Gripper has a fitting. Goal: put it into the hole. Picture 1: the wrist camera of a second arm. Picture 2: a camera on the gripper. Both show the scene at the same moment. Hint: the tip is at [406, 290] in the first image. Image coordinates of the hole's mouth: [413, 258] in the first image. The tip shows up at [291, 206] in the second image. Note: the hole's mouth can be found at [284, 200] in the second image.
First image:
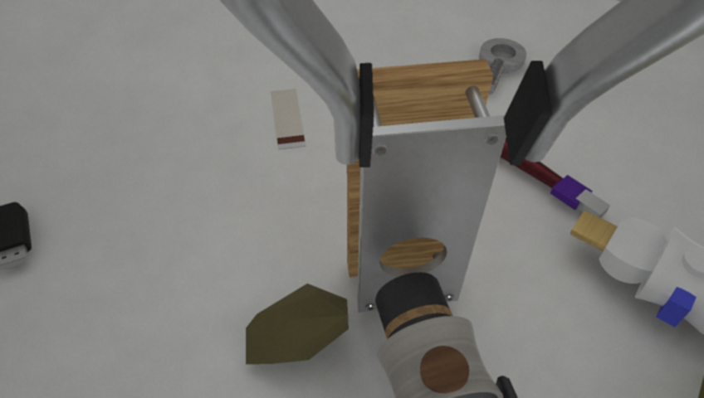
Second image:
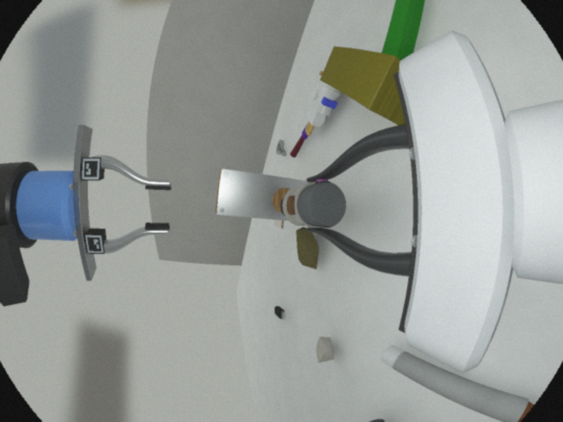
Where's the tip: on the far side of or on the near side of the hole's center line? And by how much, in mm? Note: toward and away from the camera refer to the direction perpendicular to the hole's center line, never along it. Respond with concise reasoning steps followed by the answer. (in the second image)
The second image: tip at [291, 206], hole at [284, 200]
The first image: tip at [406, 290], hole at [413, 258]
Let g be the gap along the axis, d the offset away from the second image's camera, and s the offset downward in the second image
s ≈ 4.7 mm
In the second image it looks 9.0 mm out along the axis: 0.34 g + 0.94 d - 0.03 s = 9.0
In the first image it looks 12.4 mm out along the axis: 0.84 g + 0.51 d - 0.17 s = 12.4
Solving: g = 12.6 mm, d = 5.2 mm
Answer: 5.2 mm to the far side

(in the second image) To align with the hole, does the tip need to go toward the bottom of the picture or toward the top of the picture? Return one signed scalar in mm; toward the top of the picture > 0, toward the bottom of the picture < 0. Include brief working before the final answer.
Tip at [291, 206], hole at [284, 200]
Gap along the axis ≈ 12.6 mm
Pushed straight in, it lands at [287, 205]
Its miss has a component of 4.1 px toward the bottom of the picture
Scale that way ≈ 0.87 px/mm
Offset = 4.1 / 0.87 = 4.7 mm
Answer: 4.7

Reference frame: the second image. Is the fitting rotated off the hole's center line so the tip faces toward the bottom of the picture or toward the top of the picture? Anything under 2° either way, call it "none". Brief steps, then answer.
Tip at [291, 206]
50 mm back along its center line: [314, 205]
If it were straight, that would be at [313, 212]
The difference has a component of 6.8 px toward the top of the picture
At about 1.16 px/mm, that's 6.8 / 1.16 = 5.9 mm
Its back end leans asin(5.9 / 50) = 7° that way, so its tip points toward the bottom of the picture
Answer: down

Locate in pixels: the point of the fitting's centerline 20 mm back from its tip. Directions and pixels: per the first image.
[421, 332]

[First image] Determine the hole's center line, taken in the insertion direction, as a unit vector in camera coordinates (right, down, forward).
[-0.13, -0.76, 0.63]

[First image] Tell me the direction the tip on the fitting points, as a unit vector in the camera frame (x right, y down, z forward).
[-0.25, -0.75, 0.62]

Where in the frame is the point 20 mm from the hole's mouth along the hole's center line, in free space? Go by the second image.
[291, 201]

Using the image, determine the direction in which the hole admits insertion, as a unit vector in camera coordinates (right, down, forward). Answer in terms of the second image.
[-0.32, -0.12, 0.94]

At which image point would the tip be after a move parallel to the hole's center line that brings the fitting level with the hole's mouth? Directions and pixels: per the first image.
[400, 265]
